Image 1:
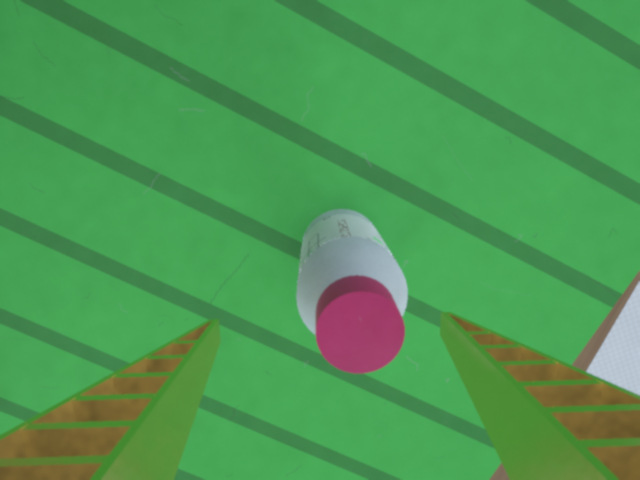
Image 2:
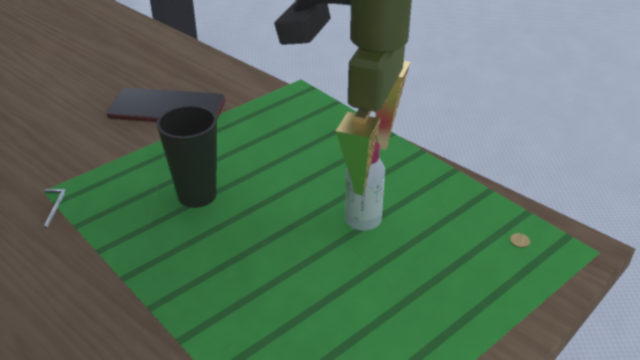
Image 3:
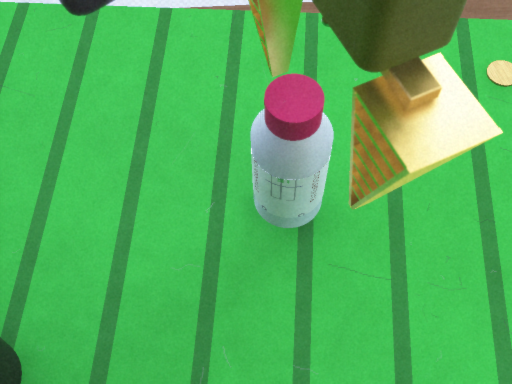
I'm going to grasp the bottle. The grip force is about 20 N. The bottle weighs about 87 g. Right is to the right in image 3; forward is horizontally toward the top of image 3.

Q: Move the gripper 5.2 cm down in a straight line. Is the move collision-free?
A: Yes
